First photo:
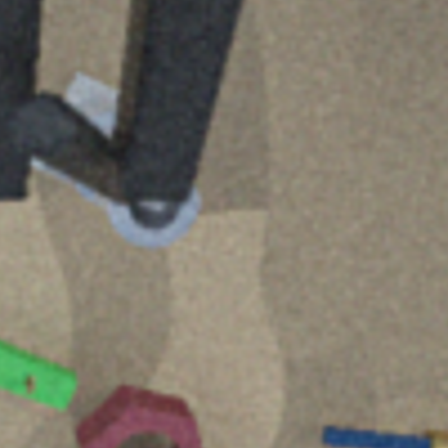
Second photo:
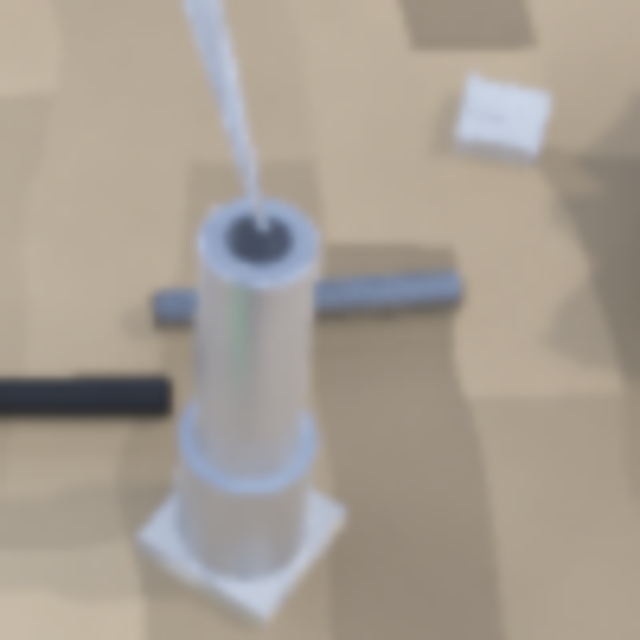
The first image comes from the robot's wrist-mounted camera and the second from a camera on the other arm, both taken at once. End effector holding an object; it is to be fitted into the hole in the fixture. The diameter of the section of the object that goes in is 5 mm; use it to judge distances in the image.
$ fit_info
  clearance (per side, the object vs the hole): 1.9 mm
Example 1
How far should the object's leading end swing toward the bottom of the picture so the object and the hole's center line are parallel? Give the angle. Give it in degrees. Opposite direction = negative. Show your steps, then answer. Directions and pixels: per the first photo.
Leading end at (160, 206)
50 mm back along its center line: (111, 171)
If it were straight, that would be at (234, 294)
The difference has a component of 111.4 px toward the top of the picture
At about 7.81 px/mm, that's 111.4 / 7.81 = 14.3 mm
Its tail end leans asin(14.3 / 50) = 17° that way, so its leading end points toward the bottom of the picture
=> -17

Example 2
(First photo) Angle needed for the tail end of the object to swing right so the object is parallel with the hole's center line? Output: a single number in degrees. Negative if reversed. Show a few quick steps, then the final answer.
Leading end at (160, 206)
50 mm back along its center line: (111, 171)
If it were straight, that would be at (234, 294)
The difference has a component of 122.8 px left
At about 7.84 px/mm, that's 122.8 / 7.84 = 15.7 mm
Its tail end leans asin(15.7 / 50) = 18° that way, so its leading end points right
=> 18
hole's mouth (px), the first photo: (154, 204)
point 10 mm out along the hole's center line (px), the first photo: (166, 218)
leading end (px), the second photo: (263, 228)
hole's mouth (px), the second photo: (258, 239)
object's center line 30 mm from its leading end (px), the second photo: (204, 9)
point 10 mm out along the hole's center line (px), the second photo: (261, 182)
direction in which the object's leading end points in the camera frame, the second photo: [0.26, 0.93, 0.27]
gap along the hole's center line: 2.0 mm
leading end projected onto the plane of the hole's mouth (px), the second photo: (263, 238)
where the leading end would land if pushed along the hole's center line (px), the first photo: (158, 203)

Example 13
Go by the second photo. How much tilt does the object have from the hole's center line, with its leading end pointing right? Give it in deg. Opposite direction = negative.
17

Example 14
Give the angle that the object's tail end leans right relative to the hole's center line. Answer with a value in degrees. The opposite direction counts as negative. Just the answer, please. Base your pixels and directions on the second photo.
-17
